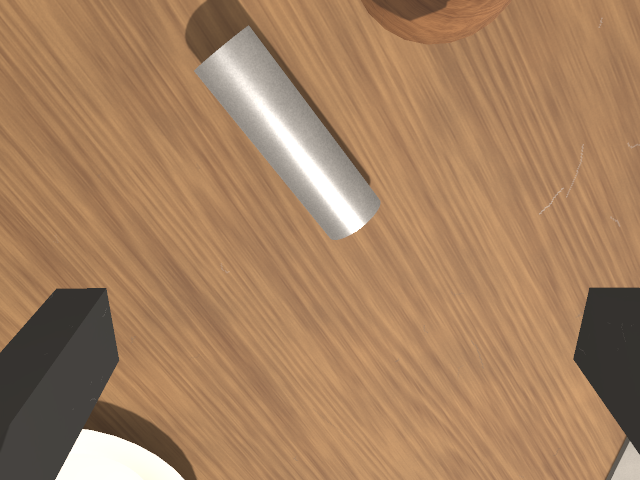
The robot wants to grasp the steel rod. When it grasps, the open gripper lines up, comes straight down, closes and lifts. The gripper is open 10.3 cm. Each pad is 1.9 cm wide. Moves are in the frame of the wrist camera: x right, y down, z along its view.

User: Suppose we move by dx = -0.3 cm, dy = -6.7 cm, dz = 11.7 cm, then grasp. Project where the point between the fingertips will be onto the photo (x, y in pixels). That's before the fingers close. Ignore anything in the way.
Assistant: (327, 128)

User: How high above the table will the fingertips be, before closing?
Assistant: 0.7 cm

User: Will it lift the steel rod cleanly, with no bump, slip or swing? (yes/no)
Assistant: yes
